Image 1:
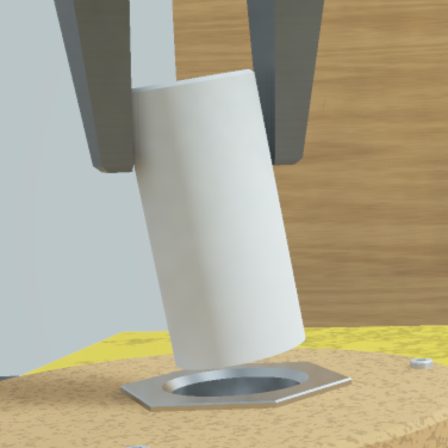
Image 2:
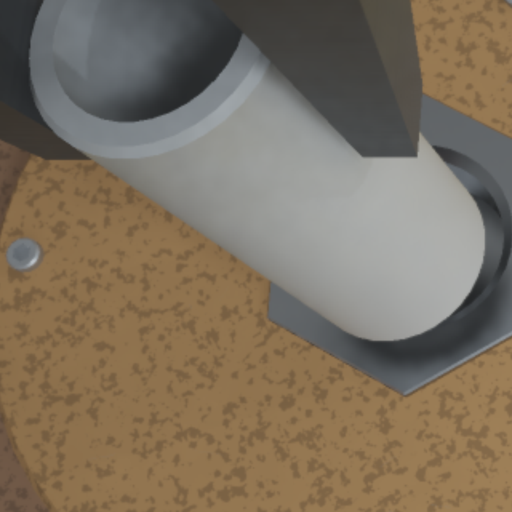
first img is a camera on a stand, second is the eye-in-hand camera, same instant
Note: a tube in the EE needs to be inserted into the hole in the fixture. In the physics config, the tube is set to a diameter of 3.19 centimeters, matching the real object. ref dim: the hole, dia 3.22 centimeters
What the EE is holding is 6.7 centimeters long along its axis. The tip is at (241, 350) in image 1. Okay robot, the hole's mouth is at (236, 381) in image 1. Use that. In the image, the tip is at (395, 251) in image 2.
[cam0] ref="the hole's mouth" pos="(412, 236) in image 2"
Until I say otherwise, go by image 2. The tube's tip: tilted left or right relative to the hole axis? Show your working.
Tip at (395, 251)
50 mm back along its center line: (232, 101)
If it were straight, that would be at (287, 101)
The difference has a component of 57.3 px left
At about 7.82 px/mm, that's 57.3 / 7.82 = 7.3 mm
Its upper end leans asin(7.3 / 50) = 8° that way, so its tip points right
=> right
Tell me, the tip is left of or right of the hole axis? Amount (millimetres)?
0.3 mm left
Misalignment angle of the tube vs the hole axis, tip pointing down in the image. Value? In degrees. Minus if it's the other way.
0
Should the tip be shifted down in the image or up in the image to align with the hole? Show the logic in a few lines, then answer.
Tip at (395, 251), hole at (412, 236)
Gap along the axis ≈ 8.7 mm
Pushed straight in, it lands at (408, 269)
Its miss has a component of 33.1 px down in the image
Scale that way ≈ 5.28 px/mm
Offset = 33.1 / 5.28 = 6.3 mm
=> up
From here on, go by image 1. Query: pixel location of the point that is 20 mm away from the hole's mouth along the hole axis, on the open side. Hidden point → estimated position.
(231, 302)
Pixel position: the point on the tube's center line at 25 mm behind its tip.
(221, 251)
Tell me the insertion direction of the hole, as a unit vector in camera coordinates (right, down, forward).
[0.03, 1.00, 0.08]
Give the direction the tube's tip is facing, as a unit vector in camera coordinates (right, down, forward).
[0.16, 0.98, 0.15]
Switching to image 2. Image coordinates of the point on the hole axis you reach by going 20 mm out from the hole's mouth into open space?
(380, 188)
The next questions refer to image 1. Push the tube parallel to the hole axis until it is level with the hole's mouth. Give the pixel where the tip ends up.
(242, 385)
